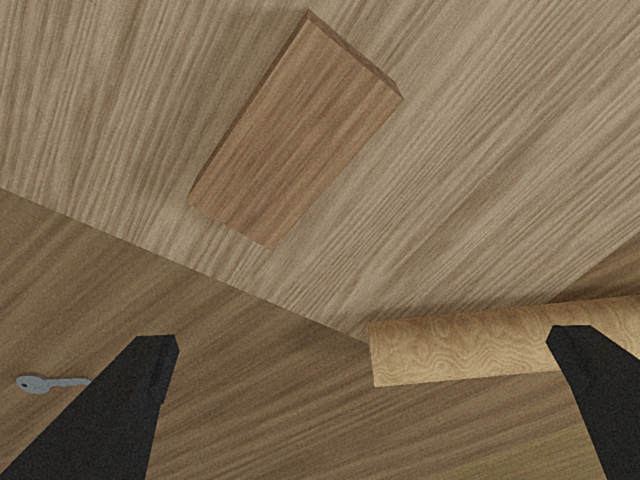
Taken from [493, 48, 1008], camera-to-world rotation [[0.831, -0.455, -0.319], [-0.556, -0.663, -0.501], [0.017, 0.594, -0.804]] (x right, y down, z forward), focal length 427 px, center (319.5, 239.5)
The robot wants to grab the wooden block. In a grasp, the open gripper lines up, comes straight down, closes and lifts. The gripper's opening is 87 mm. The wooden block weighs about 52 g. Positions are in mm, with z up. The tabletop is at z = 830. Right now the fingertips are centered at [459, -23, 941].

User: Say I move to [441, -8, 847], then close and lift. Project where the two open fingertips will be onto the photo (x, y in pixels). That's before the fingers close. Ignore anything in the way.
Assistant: [176, 157] and [390, 152]

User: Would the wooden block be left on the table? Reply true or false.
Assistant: false

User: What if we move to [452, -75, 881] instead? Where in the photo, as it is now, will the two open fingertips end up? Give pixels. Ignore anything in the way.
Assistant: [292, 303] and [501, 298]

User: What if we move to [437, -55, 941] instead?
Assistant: [202, 431] and [503, 424]

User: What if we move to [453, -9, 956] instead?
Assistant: [83, 377] and [530, 367]

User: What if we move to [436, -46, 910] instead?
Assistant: [199, 332] and [456, 326]

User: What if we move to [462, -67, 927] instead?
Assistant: [298, 378] and [577, 371]

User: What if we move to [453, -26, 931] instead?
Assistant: [179, 326] and [510, 318]

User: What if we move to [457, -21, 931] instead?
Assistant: [177, 311] and [519, 303]
